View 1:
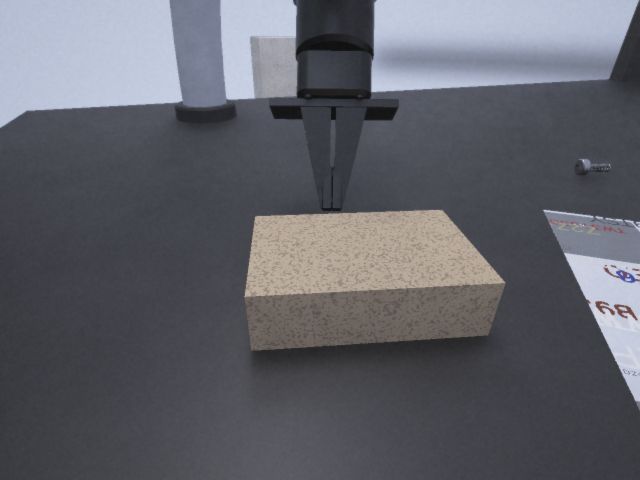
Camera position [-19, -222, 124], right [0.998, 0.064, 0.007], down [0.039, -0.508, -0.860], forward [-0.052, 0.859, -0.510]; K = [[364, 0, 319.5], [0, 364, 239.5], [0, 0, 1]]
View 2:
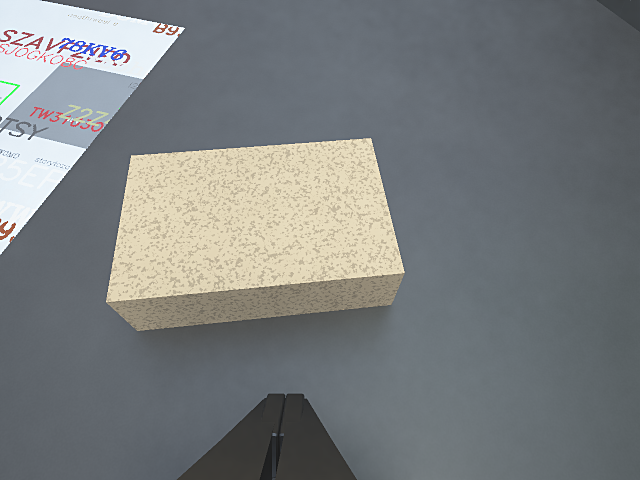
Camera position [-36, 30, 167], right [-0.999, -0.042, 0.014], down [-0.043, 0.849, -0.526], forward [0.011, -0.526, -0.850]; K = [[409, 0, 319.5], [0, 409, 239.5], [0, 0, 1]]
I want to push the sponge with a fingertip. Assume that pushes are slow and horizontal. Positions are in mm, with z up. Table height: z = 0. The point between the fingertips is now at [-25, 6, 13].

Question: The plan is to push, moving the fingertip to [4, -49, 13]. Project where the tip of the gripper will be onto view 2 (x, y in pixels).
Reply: [229, 267]

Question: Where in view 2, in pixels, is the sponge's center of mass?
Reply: [260, 229]

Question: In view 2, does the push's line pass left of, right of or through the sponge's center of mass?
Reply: Left of it

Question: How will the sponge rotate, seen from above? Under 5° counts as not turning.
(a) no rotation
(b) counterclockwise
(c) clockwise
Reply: c
